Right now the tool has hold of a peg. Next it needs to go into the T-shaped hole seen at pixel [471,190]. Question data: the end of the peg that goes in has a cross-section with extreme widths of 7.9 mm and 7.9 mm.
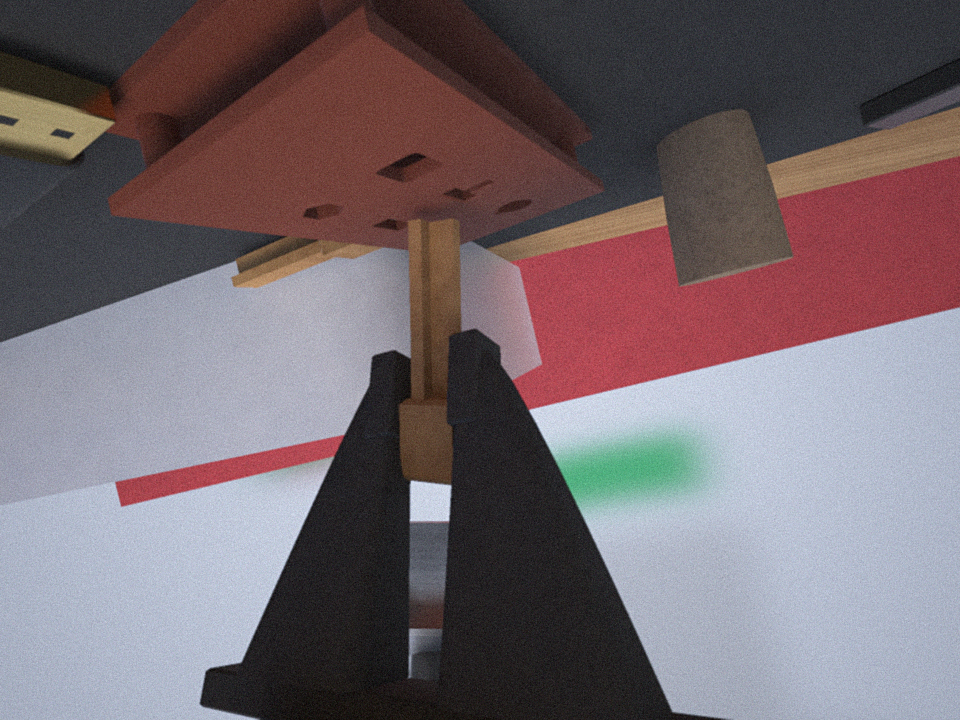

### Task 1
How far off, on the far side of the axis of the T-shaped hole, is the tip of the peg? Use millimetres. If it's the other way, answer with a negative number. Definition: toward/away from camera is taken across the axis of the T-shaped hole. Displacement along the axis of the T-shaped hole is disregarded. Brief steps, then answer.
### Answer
Tip at [437, 223], T-shaped hole at [471, 190]
Gap along the axis ≈ 3.0 mm
Pushed straight in, it lands at [434, 207]
Its miss has a component of 7.4 px away from the camera
Scale that way ≈ 1.74 px/mm
Offset = 7.4 / 1.74 = 4.3 mm
So: 4.3

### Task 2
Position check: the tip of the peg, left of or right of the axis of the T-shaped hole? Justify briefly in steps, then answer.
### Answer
Tip at [437, 223], T-shaped hole at [471, 190]
Gap along the axis ≈ 3.0 mm
Pushed straight in, it lands at [434, 207]
Its miss has a component of 40.5 px left
Scale that way ≈ 5.45 px/mm
Offset = 40.5 / 5.45 = 7.4 mm
So: left

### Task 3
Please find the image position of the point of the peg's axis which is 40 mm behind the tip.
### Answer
[442, 435]

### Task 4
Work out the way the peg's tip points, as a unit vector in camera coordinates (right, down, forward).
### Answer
[-0.02, -1.00, 0.00]

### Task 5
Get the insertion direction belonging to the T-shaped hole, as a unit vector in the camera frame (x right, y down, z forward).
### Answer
[-0.23, -0.97, -0.01]

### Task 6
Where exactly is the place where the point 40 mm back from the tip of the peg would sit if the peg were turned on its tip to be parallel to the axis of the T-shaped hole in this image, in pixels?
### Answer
[487, 429]
